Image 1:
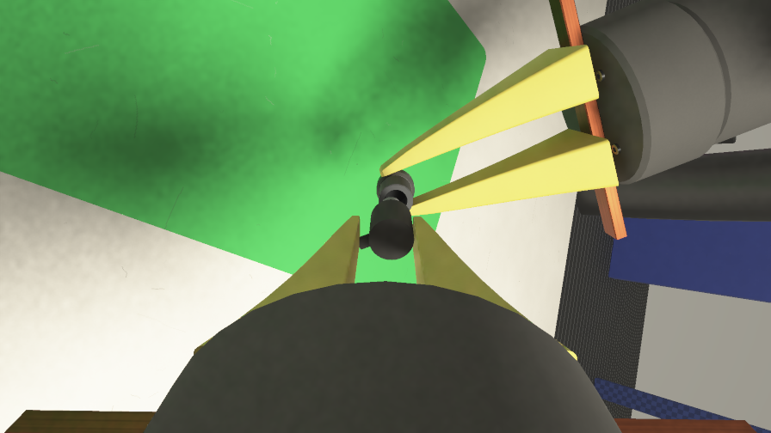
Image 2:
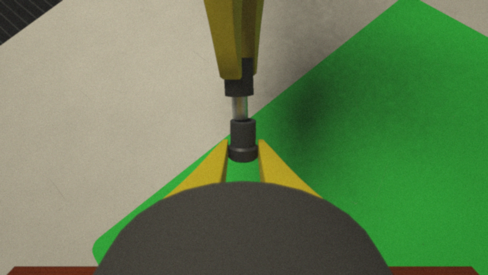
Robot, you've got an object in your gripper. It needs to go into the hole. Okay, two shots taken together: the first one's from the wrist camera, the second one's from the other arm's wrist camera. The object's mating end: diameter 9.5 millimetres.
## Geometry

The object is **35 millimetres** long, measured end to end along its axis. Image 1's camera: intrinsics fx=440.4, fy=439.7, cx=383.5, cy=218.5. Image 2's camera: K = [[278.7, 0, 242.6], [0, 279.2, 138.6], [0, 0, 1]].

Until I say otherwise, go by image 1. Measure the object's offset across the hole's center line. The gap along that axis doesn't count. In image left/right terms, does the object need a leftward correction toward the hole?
No

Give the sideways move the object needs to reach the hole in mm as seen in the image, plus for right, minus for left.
+2.2 mm

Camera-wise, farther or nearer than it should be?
Farther

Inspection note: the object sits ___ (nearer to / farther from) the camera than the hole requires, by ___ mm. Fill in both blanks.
Farther from, 2.6 mm

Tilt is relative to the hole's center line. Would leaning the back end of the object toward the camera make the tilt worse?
No

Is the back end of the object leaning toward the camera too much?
No
